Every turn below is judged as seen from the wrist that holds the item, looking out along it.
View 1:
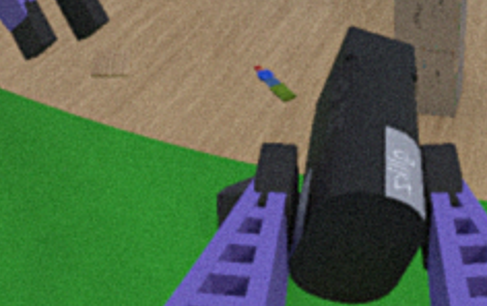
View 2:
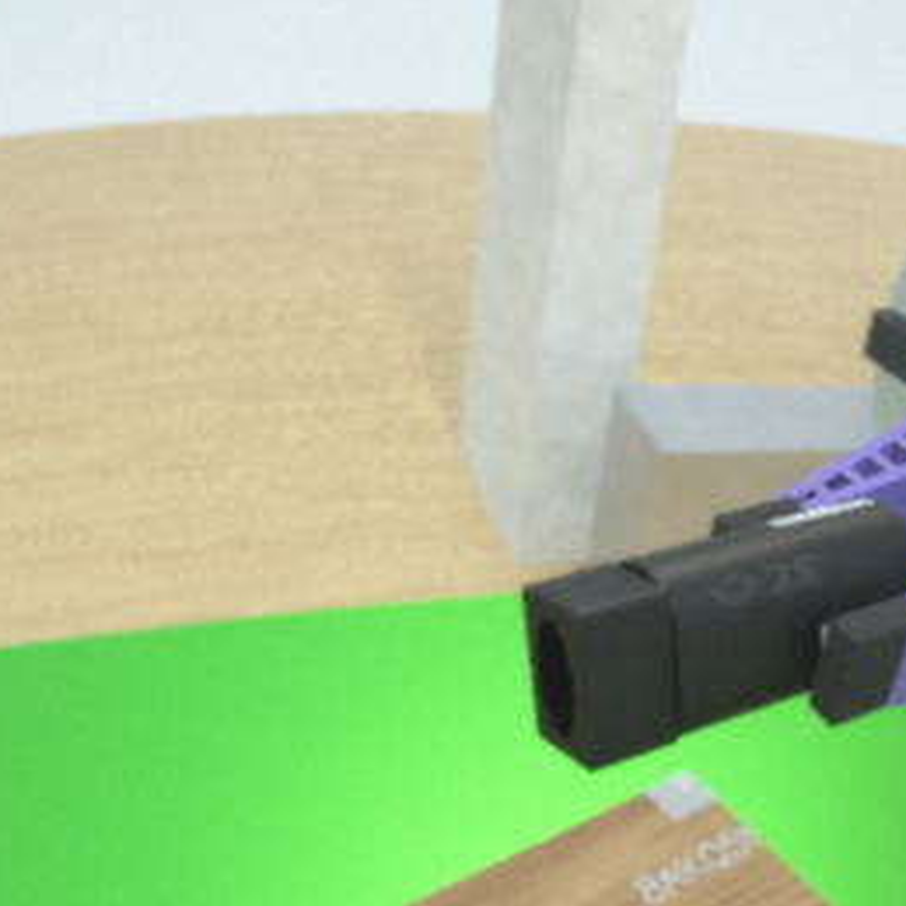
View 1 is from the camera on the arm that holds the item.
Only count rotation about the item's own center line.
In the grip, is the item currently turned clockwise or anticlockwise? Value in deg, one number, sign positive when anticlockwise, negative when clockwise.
-19.8
